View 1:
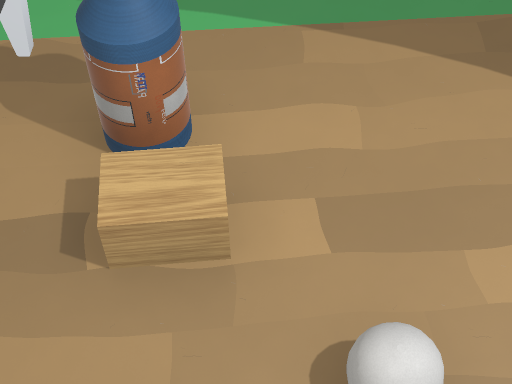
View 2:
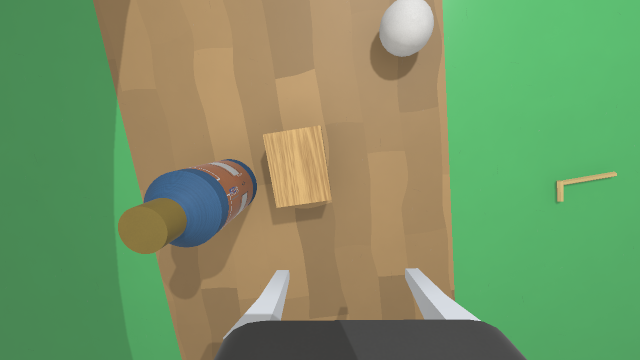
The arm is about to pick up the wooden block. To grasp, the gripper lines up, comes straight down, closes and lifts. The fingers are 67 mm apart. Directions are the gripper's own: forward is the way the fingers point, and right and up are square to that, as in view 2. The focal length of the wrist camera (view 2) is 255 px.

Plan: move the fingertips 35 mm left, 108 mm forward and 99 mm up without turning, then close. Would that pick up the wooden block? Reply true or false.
false

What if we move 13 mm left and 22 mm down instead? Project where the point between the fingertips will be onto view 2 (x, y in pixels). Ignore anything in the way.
[325, 307]

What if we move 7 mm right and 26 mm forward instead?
[353, 253]

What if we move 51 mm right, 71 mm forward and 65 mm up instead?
[402, 151]

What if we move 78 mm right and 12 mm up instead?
[484, 251]

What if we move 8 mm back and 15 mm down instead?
[348, 306]

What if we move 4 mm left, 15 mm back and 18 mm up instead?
[341, 256]

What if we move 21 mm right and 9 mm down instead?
[382, 286]

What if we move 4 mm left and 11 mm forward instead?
[338, 263]
